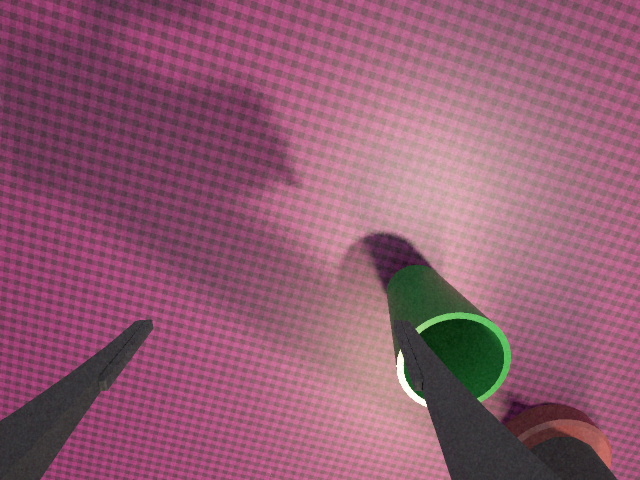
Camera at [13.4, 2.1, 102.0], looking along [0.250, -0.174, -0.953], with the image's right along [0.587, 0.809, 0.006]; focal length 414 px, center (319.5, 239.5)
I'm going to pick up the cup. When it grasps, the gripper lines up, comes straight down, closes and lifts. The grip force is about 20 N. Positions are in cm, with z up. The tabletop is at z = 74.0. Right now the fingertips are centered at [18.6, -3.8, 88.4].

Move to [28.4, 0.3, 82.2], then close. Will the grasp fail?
No
